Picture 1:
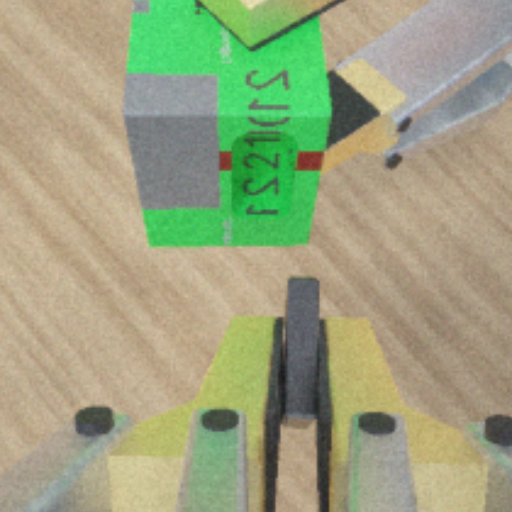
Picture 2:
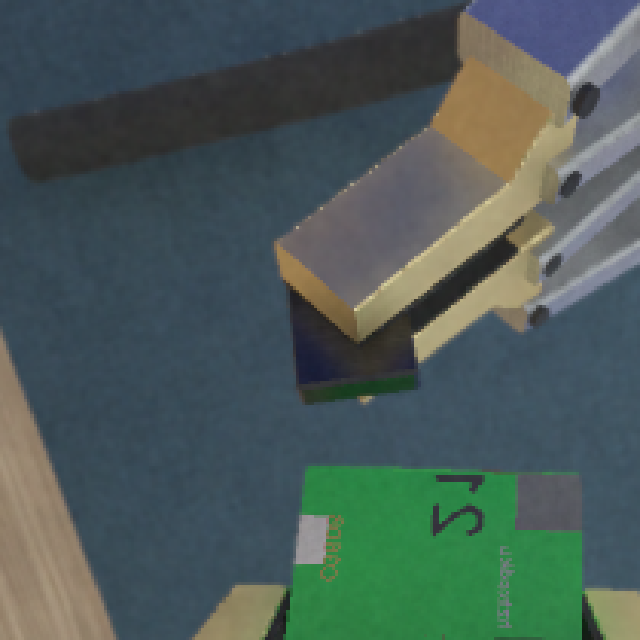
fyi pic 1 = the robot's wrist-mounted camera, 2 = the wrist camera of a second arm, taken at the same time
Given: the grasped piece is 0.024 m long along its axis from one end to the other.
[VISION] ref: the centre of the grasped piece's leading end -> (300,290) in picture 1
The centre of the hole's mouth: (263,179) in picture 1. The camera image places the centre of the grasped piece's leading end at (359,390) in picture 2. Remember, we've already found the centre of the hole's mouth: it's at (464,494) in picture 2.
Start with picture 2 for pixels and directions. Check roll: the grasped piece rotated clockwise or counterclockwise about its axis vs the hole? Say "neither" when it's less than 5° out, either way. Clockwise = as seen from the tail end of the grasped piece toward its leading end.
neither
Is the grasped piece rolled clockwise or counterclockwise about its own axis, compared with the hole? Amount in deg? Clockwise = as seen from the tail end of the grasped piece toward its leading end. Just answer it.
2° counterclockwise
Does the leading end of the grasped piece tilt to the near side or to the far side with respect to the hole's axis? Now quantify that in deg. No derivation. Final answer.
6° to the near side
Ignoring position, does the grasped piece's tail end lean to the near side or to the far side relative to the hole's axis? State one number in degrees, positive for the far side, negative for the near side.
6
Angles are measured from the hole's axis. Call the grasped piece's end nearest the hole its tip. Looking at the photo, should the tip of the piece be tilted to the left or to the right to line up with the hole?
To the left.
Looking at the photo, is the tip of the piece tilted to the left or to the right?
To the right.
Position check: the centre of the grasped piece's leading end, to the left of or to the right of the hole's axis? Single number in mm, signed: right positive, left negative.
-16.7
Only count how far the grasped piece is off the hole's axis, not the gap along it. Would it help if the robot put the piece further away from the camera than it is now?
Yes
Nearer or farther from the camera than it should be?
nearer
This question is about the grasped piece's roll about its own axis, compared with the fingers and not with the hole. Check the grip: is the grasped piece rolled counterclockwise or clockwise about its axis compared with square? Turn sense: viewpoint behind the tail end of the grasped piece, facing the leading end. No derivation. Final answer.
Clockwise
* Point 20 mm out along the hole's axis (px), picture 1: (268,279)
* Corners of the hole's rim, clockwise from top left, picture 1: (231,133), (299,133), (289,218), (231,218)
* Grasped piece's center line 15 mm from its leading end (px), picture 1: (299,372)
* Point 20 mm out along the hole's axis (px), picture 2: (470,376)
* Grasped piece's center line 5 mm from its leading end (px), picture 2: (356,362)
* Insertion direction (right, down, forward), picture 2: [-0.06, 0.93, -0.36]
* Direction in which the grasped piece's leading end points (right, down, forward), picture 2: [0.14, 0.89, -0.43]
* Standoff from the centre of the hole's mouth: 13.4 mm
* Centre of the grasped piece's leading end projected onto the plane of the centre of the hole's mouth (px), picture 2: (351,473)
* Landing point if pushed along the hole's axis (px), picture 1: (296,230)
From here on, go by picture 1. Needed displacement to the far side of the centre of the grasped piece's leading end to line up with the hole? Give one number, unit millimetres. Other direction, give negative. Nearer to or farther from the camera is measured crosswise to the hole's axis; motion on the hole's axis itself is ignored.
-16.6
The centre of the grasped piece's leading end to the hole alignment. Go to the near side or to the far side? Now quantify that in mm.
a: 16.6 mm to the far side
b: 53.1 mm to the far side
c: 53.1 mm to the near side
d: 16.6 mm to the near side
d
